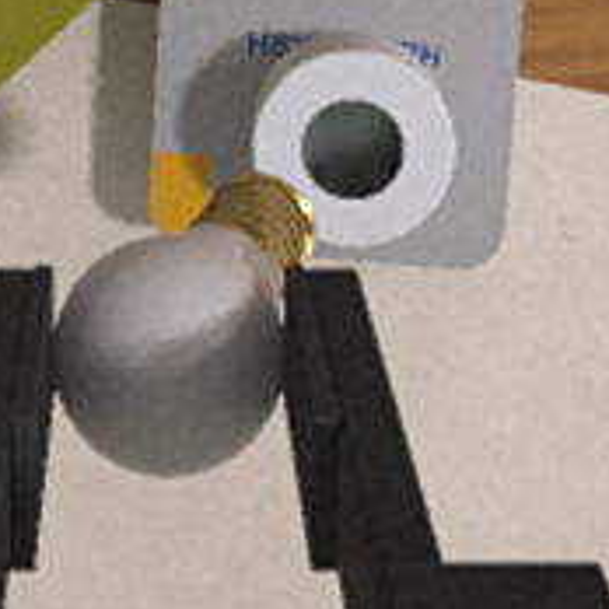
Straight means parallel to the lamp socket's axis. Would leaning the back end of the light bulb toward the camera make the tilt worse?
No
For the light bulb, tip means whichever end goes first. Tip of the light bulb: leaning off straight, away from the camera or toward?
Toward
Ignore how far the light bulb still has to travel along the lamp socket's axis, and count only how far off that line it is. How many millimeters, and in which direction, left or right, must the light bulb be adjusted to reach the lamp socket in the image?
11.7 mm, right
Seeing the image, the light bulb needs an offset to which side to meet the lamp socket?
The right
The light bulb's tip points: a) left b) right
b
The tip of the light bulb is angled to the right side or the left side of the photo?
It is angled to the right side.
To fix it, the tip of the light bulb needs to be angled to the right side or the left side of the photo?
It needs to be angled to the left side.
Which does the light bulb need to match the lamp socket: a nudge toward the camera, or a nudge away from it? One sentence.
It needs a nudge toward the camera.
